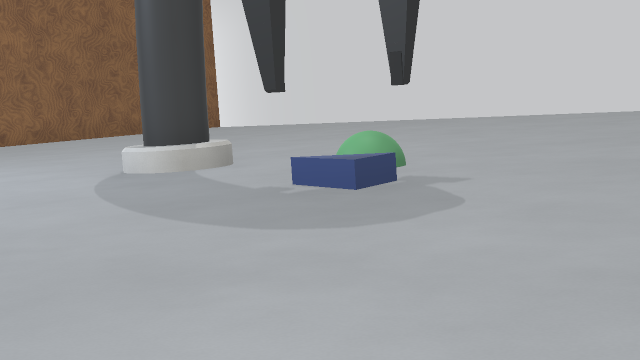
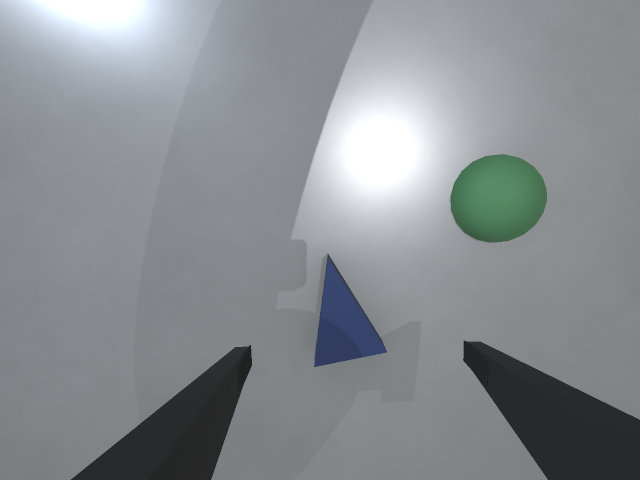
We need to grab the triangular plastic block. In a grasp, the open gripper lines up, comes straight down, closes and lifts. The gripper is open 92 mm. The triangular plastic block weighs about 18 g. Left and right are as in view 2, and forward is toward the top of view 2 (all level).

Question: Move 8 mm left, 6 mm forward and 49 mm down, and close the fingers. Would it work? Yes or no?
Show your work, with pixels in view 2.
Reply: Open fingertips: (256, 306) and (413, 302)
Their height above the table: 5 mm
Way in: clear.
The fingers overlap it by 11 mm from their tips.
Width at the pads: 24 mm
Once gripped, the pads press on it about 20° from head-on.
Weight: about 18 g
Center of mass: (342, 321), 9 mm horizontally from the middle of where it's gripped
The pads can hold that.
Answer: Yes
